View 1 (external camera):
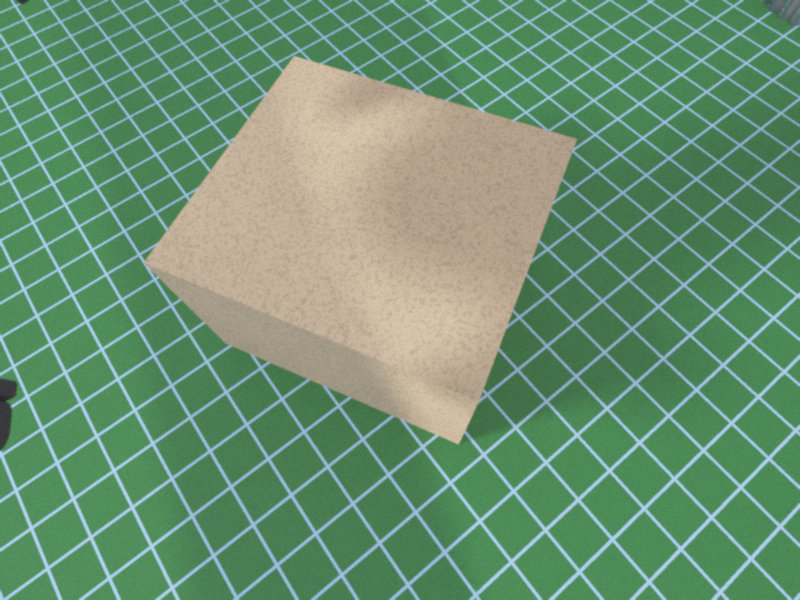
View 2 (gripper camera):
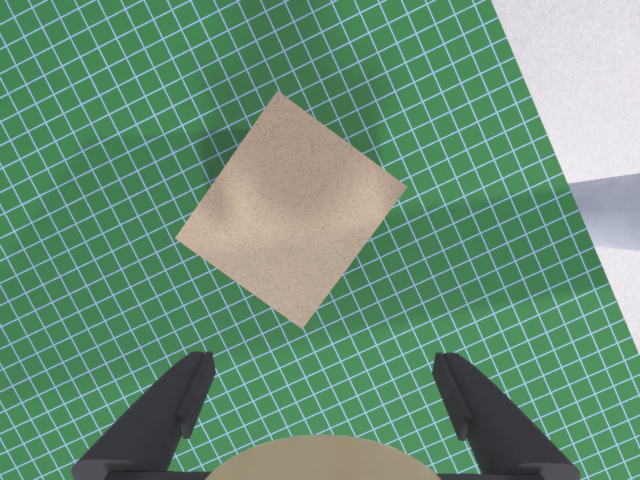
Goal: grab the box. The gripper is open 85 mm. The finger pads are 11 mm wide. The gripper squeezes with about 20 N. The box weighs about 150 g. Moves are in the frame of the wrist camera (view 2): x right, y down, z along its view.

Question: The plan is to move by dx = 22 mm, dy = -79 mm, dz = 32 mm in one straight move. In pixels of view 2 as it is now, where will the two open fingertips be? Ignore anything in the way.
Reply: (281, 176) and (455, 175)

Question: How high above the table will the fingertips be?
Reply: 86 mm

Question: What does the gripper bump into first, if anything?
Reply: Nothing
